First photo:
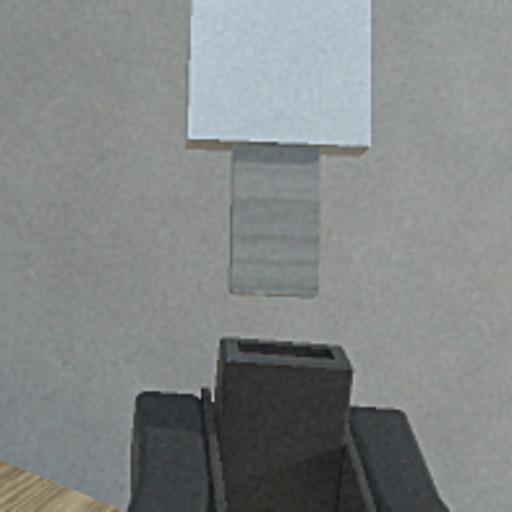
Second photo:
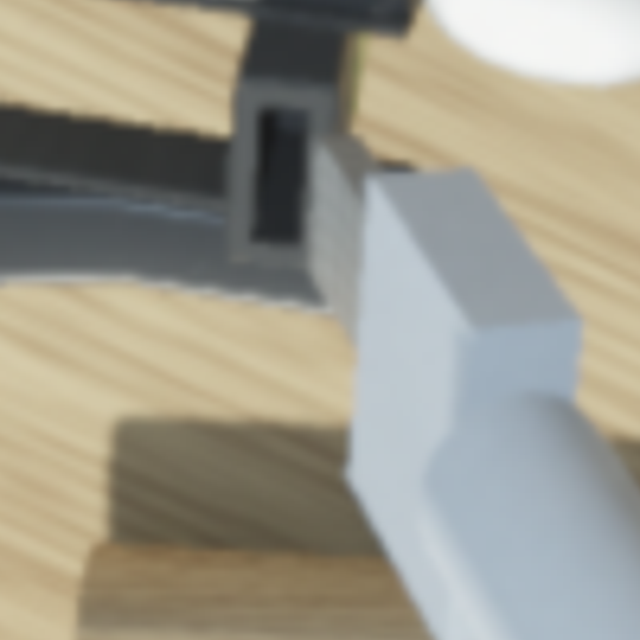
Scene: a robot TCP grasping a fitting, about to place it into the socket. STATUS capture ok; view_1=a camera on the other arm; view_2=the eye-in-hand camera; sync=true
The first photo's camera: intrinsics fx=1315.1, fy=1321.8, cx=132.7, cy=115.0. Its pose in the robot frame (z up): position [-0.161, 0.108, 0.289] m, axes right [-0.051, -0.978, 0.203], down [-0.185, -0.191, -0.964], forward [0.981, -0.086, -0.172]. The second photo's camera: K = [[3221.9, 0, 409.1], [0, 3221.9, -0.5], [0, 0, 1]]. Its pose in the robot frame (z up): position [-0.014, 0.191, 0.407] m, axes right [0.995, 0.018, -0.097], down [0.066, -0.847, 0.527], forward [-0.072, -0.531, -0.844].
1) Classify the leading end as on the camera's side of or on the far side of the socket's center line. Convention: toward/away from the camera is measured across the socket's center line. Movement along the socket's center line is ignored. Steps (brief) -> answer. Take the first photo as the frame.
The first photo: leading end at (273,295), socket at (285,350)
The second photo: leading end at (332,199), socket at (280,176)
Let g be the gap along the axis, d the offset away from the first photo's camera, and s the offset to the right in the first photo
s ≈ -1.8 mm
In the first photo it looks 5.4 mm out along the axis: 0.95 g + 0.32 d = 5.4
In the second photo it looks 3.3 mm across the axis (right is positive): 1.0 d - 0.01 s = 3.3
Solving: g = 4.6 mm, d = 3.3 mm
Final answer: far side

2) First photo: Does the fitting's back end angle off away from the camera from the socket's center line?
yes
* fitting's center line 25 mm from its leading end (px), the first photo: (276,60)
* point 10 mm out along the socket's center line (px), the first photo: (295,254)
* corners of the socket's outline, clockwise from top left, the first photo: (236,341), (330,348), (335,359), (239,352)
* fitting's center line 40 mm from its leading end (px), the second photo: (561,566)
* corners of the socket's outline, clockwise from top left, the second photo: (258,104), (310,109), (301,247), (250,242)
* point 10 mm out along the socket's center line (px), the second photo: (261,257)
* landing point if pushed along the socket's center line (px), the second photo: (339,163)
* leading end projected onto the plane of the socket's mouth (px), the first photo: (269,338)

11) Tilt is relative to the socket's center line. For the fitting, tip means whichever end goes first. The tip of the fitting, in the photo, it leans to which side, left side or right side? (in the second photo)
left

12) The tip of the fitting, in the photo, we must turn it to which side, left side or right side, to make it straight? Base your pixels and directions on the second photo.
right
